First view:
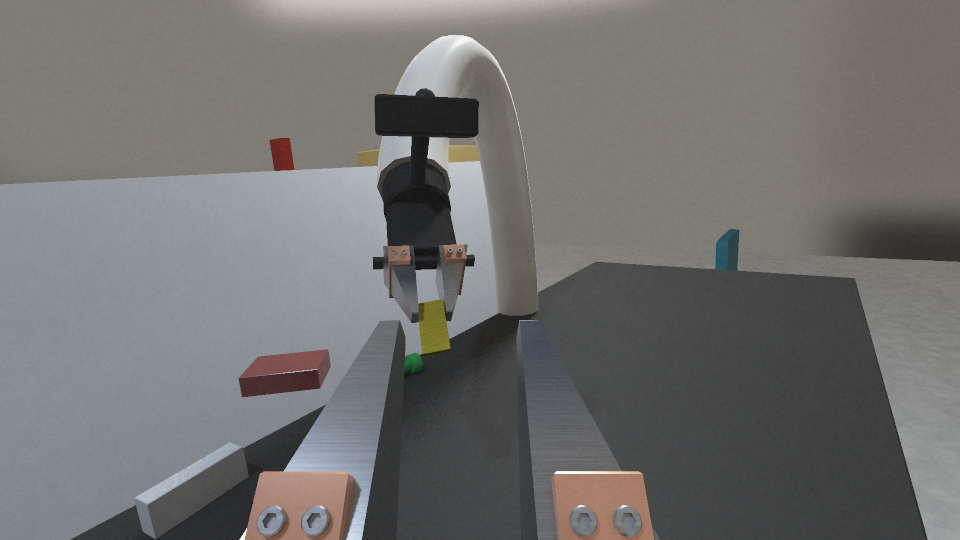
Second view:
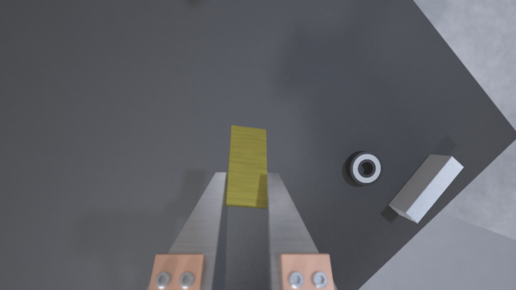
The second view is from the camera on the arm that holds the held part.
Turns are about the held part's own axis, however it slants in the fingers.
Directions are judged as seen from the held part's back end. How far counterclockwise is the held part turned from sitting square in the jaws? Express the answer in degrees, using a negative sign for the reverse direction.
-12
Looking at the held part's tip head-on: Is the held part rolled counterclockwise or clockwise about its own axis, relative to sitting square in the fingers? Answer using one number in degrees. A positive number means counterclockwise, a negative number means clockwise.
12
